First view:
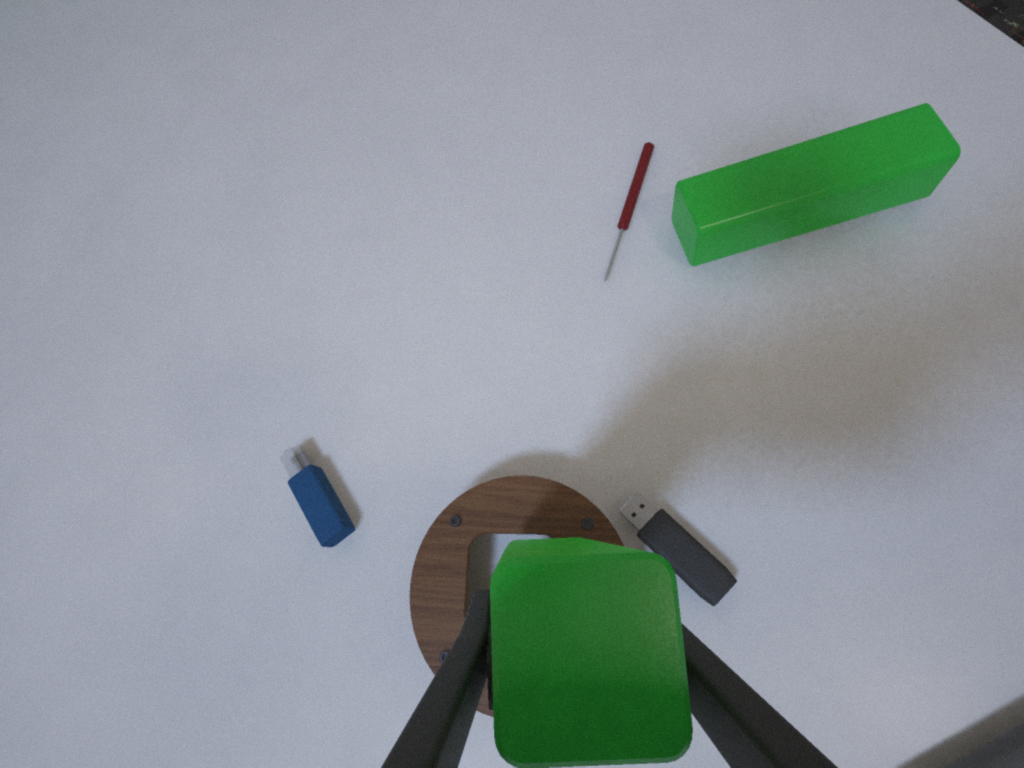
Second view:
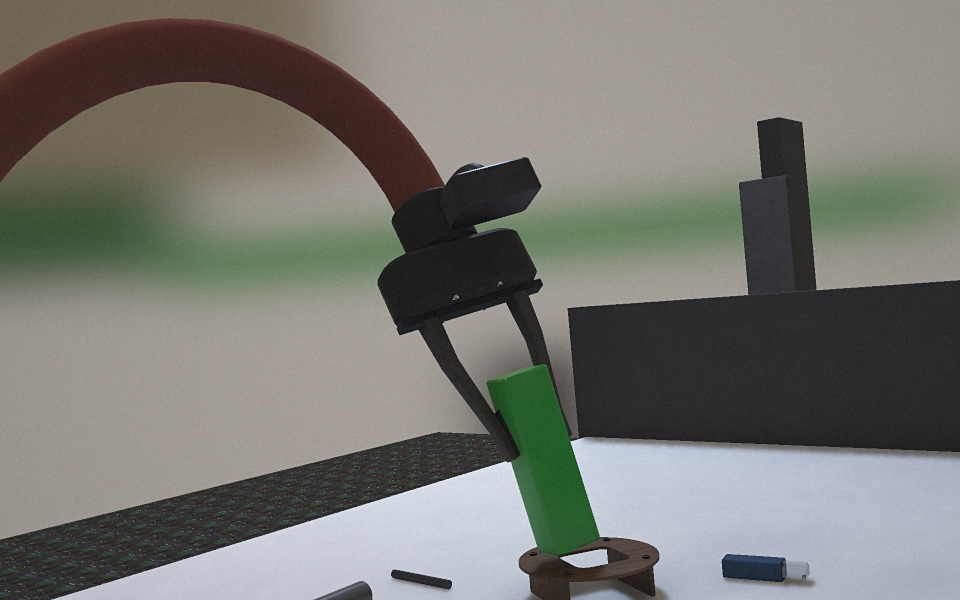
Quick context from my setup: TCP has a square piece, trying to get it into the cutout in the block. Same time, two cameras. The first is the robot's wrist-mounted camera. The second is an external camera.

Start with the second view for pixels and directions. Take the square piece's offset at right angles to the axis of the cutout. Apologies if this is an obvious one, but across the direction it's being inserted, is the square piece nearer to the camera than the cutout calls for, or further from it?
nearer

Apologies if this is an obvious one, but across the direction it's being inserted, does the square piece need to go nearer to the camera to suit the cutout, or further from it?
further

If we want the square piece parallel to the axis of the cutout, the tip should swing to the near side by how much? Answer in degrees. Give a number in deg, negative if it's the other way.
0.0

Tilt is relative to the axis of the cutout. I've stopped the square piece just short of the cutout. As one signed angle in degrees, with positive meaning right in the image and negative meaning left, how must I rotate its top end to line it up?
12.3°

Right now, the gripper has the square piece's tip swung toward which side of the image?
Right

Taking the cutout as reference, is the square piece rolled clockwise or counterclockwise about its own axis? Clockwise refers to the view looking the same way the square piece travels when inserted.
counterclockwise

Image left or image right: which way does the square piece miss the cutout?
Image left

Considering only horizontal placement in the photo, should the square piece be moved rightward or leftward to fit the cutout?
It should be moved rightward.
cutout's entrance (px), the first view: (511, 582)
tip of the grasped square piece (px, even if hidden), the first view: (549, 583)
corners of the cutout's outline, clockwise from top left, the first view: (469, 532), (559, 534), (558, 636), (463, 630)
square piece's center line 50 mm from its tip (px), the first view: (559, 602)
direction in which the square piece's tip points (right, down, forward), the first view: [0.01, 0.25, 0.97]
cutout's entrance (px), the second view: (593, 556)
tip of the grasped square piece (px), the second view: (569, 544)
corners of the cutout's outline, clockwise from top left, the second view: (555, 555), (605, 545), (633, 558), (580, 568)
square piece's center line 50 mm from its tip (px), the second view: (546, 471)
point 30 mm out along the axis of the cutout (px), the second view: (589, 511)
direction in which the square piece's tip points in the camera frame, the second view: [0.30, 0.95, -0.01]
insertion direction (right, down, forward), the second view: [0.09, 1.00, 0.01]
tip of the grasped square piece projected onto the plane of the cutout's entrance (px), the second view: (570, 561)
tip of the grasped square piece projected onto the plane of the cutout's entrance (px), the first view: (553, 583)
